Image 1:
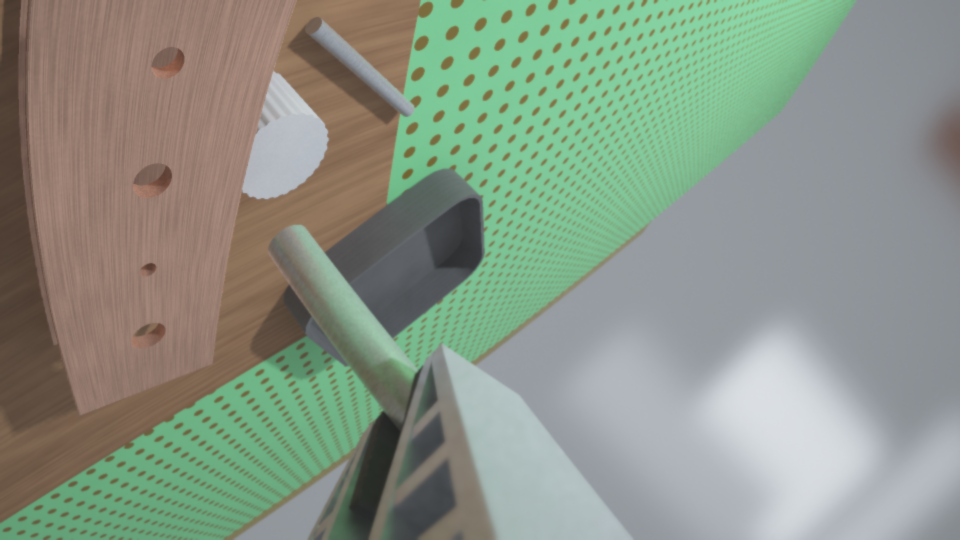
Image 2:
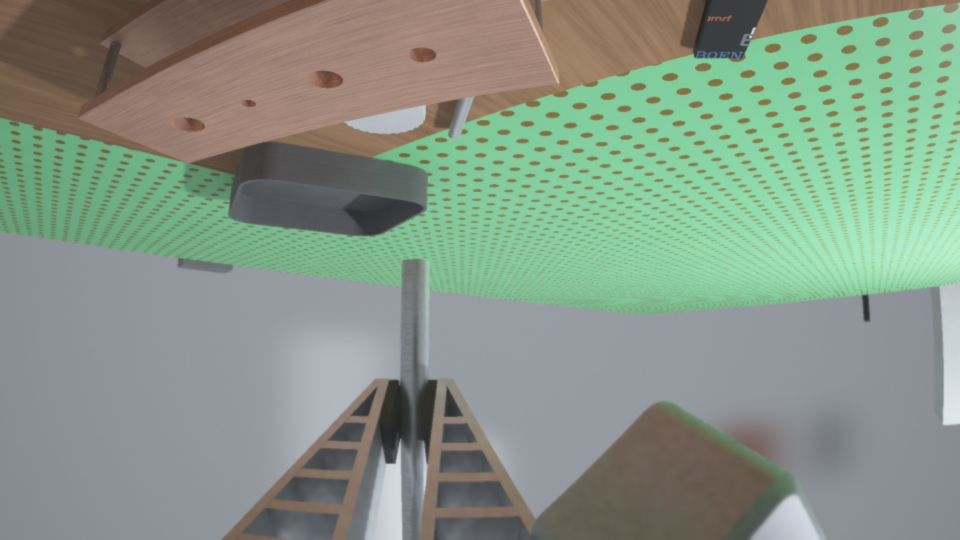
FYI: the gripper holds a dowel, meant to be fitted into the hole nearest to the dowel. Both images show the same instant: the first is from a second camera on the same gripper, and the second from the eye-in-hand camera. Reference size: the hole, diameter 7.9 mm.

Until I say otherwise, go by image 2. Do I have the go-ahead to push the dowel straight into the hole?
Yes. It's lined up and straight, so push it straight in.
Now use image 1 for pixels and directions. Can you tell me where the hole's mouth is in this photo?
[168, 63]
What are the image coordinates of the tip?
[287, 242]
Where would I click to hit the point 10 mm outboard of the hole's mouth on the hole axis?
[181, 84]
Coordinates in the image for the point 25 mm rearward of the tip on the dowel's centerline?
[383, 369]
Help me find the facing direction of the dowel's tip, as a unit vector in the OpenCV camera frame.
[-0.65, -0.70, 0.30]
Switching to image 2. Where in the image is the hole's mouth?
[422, 55]
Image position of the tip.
[415, 261]
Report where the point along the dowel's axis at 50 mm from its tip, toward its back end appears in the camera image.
[414, 464]
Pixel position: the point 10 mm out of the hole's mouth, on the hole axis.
[420, 85]
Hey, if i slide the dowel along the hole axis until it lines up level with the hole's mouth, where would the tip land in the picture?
[423, 55]
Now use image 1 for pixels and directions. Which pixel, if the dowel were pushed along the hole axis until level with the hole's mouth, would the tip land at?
[169, 61]
